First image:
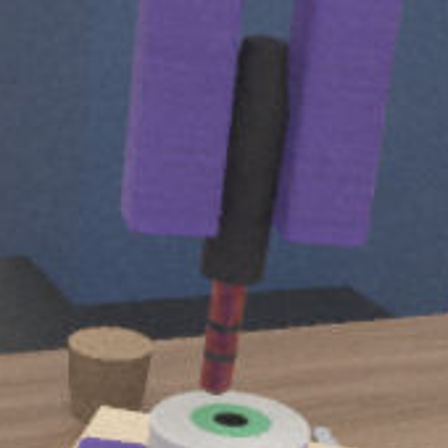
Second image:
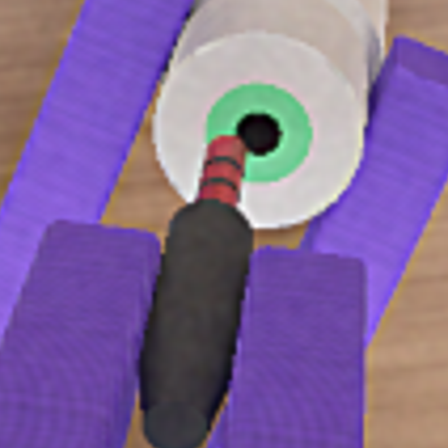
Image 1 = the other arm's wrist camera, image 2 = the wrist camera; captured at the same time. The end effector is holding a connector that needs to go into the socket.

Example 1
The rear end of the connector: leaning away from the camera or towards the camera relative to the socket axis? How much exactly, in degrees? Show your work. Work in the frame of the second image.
If it were straight, the connector would be seen about 22° from end-on
It's seen about 29° from end-on
Its rear end leans 29 - 22 = 7° away from the camera, so its tip points towards the camera
So: away, 7 degrees
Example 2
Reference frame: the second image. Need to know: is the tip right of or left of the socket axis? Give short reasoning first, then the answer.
Tip at (226, 150), socket at (258, 133)
Gap along the axis ≈ 3.7 mm
Pushed straight in, it lands at (230, 134)
Its miss has a component of 27.0 px left
Scale that way ≈ 11.82 px/mm
Offset = 27.0 / 11.82 = 2.3 mm
So: left
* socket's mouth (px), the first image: (230, 420)
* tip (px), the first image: (214, 389)
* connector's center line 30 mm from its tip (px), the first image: (253, 126)
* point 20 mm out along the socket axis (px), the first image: (251, 246)
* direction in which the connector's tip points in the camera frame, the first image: [-0.15, 0.91, 0.39]
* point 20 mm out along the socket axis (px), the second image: (239, 230)
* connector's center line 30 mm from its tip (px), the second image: (188, 354)
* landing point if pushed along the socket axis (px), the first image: (211, 421)
